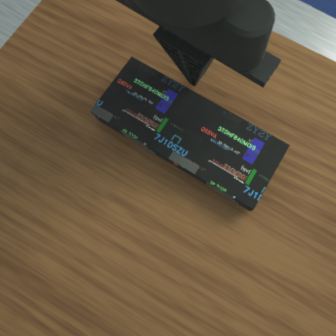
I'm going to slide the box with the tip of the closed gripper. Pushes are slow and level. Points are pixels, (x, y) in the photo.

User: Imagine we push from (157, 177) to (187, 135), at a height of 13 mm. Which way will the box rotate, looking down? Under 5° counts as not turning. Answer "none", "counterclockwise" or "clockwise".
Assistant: none

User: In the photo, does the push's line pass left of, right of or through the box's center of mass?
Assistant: Through it

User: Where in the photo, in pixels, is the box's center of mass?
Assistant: (189, 132)
